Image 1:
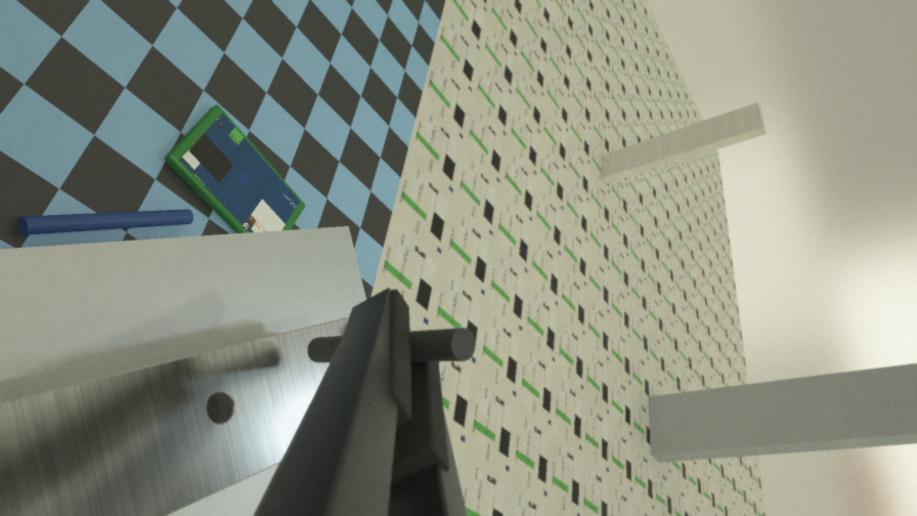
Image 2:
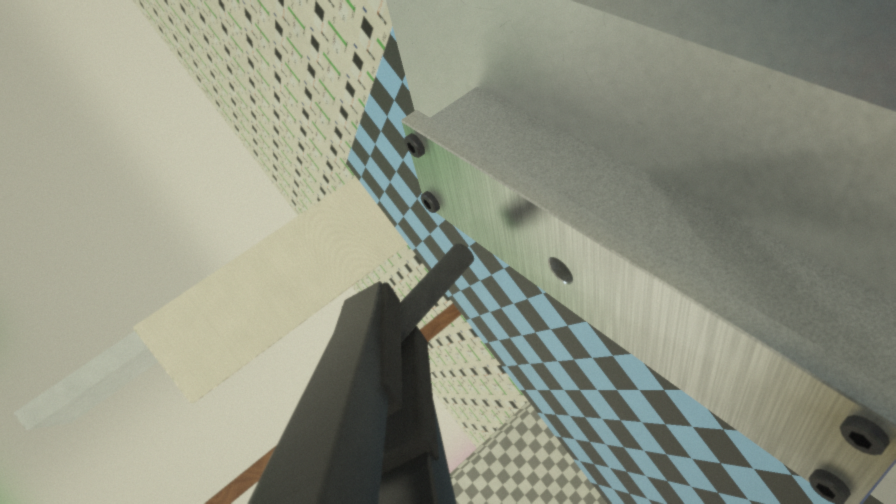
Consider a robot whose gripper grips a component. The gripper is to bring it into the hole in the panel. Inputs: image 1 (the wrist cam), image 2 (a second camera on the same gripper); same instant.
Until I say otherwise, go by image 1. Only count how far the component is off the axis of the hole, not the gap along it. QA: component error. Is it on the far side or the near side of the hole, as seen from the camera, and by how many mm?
Far side, 27.0 mm
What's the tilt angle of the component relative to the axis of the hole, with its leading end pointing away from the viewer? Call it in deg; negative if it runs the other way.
14
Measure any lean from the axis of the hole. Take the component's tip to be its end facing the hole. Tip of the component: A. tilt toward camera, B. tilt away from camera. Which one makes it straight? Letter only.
A
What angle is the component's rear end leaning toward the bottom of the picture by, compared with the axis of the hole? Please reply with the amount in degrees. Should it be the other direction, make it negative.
6
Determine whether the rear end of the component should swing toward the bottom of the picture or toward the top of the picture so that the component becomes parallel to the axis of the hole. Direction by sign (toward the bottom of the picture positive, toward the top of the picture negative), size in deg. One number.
-6
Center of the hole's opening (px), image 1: x=221, y=407
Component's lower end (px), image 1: x=318, y=350
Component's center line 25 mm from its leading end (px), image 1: x=373, y=347
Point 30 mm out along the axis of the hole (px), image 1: x=307, y=391
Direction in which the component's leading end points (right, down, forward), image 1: [-0.69, 0.12, 0.72]
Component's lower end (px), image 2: x=463, y=253
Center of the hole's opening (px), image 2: x=560, y=270
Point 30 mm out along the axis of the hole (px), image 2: x=468, y=349
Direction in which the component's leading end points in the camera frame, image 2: [0.58, -0.62, 0.53]
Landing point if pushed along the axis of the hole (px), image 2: x=486, y=235
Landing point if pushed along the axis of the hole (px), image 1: x=297, y=354
